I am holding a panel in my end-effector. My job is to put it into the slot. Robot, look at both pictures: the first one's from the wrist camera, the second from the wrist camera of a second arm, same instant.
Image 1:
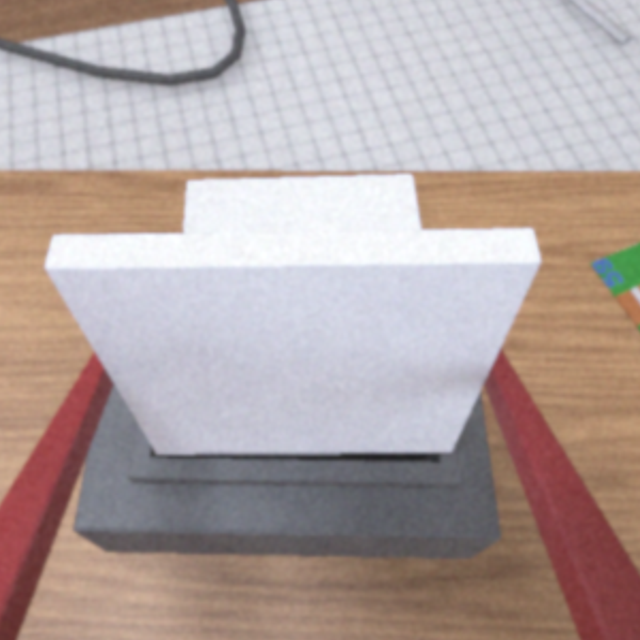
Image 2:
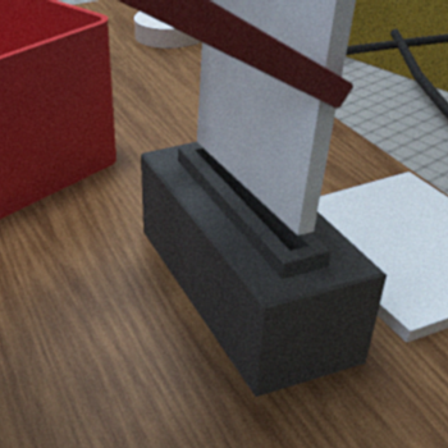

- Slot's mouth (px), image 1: (294, 446)
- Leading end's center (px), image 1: (303, 441)
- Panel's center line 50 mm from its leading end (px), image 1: (297, 345)
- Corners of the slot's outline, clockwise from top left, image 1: (152, 429), (438, 434), (440, 462), (149, 457)
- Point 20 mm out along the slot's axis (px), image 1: (294, 420)
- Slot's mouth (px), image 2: (245, 192)
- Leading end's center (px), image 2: (248, 182)
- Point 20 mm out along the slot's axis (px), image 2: (249, 133)
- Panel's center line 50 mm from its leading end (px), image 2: (267, 11)
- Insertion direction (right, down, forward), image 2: [0.05, 0.76, 0.64]
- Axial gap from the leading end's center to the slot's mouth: 5 mm
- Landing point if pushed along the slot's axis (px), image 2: (247, 195)
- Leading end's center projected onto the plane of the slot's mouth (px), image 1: (303, 447)

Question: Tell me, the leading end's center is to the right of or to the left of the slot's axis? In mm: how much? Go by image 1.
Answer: Right, 2 mm

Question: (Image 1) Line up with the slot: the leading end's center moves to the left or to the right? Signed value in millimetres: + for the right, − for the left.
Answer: -2

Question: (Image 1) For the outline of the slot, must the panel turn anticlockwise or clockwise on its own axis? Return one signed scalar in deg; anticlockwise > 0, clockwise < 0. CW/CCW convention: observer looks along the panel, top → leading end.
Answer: -1

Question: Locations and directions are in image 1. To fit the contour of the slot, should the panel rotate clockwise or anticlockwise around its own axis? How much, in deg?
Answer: Clockwise, 1°

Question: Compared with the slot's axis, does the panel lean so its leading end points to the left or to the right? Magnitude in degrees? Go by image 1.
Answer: Right, 1°

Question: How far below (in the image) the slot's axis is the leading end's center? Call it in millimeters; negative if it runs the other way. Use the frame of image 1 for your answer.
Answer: 0

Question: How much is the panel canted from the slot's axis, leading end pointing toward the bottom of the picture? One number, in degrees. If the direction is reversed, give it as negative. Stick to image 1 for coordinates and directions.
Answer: 3

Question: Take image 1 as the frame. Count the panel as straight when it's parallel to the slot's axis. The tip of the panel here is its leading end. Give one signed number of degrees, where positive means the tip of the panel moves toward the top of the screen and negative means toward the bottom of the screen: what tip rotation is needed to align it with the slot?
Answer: 3

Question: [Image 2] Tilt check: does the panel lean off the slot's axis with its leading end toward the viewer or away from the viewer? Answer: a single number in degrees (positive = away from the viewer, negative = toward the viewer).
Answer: -3
